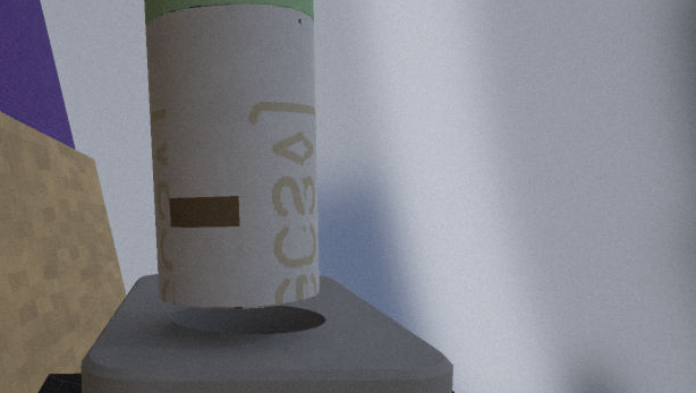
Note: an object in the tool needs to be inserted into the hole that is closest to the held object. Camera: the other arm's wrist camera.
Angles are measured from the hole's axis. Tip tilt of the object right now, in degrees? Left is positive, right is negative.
-2.6°
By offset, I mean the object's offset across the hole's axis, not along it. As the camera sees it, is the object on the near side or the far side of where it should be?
the near side
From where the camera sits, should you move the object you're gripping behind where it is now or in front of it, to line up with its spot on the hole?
Behind
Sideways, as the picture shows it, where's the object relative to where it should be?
Too far left
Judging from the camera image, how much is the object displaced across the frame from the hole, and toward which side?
1.3 mm toward the left
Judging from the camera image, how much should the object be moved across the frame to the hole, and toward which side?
1.3 mm toward the right
